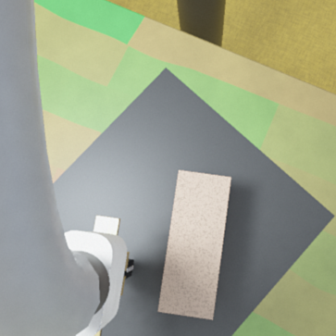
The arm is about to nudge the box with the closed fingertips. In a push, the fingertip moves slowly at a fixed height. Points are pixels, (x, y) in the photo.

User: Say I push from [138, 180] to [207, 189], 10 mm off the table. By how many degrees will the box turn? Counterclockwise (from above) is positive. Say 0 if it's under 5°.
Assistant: -26
